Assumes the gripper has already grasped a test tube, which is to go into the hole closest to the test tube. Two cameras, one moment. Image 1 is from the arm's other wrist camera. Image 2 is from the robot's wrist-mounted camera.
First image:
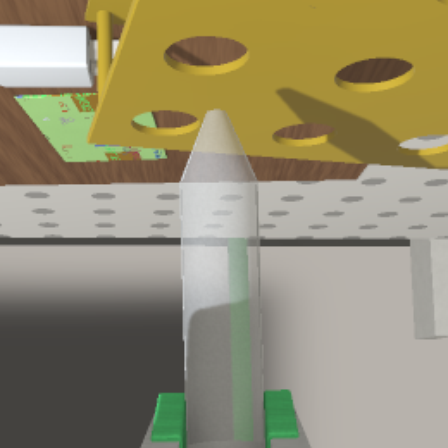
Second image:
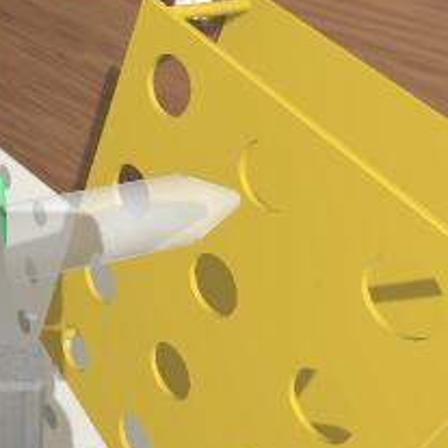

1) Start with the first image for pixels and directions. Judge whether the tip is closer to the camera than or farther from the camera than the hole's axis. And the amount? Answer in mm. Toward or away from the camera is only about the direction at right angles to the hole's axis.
Closer, 4 mm
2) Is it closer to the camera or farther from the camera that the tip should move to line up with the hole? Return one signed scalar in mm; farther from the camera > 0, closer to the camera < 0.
+4
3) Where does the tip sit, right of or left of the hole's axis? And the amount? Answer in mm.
Right, 2 mm
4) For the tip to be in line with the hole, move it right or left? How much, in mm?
Left, 2 mm
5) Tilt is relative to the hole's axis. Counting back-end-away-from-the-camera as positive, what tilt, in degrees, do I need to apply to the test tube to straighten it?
-5 degrees
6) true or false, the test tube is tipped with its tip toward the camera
true
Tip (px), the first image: (216, 112)
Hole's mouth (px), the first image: (206, 56)
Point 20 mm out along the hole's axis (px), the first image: (208, 137)
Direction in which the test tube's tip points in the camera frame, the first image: [-0.03, -1.00, 0.00]
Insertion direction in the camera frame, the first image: [-0.03, -1.00, 0.09]
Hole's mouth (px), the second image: (267, 175)
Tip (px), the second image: (234, 198)
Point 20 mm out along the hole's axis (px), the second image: (212, 189)
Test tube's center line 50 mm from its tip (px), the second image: (65, 232)
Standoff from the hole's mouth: 15 mm
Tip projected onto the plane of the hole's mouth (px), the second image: (276, 187)
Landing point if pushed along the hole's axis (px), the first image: (214, 49)
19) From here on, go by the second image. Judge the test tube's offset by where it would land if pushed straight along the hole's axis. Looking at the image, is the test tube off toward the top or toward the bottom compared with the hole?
It's off toward the bottom of the image.
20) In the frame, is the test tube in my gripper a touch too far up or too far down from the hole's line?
down
